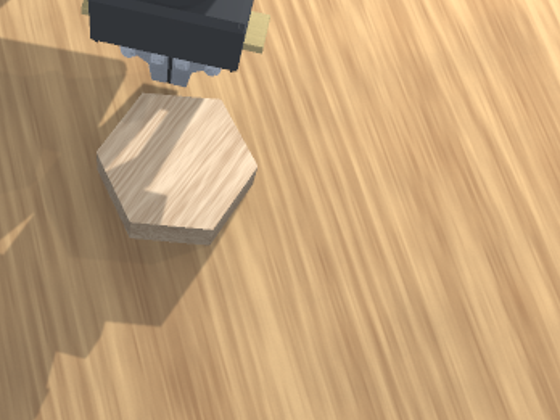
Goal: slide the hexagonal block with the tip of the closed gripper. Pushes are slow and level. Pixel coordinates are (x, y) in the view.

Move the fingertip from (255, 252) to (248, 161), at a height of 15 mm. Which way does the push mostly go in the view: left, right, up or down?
up

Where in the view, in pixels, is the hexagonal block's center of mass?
(175, 168)

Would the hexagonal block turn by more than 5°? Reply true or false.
true
